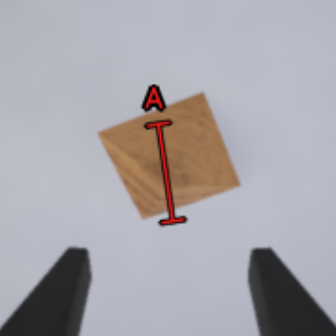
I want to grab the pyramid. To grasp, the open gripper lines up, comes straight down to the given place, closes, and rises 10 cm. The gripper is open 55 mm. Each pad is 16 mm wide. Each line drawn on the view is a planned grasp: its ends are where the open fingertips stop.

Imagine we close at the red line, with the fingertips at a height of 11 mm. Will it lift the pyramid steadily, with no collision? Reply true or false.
false
